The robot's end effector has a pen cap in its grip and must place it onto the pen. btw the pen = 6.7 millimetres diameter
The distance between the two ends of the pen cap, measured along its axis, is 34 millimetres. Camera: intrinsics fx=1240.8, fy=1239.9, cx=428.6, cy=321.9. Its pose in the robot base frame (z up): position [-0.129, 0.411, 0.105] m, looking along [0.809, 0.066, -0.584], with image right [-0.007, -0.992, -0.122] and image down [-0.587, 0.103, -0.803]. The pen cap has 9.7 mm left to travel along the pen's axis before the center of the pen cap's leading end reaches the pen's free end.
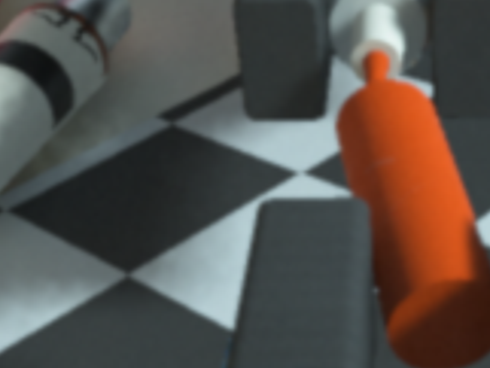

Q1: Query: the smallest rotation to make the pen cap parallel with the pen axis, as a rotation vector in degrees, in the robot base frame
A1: [0, 6, -10]

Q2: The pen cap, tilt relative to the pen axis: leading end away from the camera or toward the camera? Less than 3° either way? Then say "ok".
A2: toward

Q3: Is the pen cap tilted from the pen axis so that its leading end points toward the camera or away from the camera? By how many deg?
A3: toward, 4°

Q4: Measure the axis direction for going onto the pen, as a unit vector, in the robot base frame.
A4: [1.00, 0.00, 0.01]

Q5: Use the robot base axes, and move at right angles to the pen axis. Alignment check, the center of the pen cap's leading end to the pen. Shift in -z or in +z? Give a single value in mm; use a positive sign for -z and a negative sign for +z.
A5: 0.3

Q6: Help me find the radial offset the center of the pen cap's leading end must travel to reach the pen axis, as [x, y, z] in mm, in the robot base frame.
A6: [0.0, 1.4, -0.3]

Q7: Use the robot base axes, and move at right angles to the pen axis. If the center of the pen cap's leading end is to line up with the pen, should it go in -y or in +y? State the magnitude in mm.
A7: +y, 1.4 mm

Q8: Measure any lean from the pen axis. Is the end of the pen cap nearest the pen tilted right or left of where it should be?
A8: left

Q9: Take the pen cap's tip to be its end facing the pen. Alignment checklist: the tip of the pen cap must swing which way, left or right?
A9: right
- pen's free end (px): (374, 86)
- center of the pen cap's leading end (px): (384, 122)
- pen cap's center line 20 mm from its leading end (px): (418, 231)
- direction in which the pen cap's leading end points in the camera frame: [-0.19, -0.65, 0.73]
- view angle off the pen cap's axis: 33°
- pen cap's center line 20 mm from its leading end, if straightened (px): (380, 219)
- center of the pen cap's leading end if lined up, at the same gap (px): (372, 126)
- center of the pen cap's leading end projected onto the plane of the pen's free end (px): (386, 83)
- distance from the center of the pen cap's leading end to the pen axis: 1.5 mm
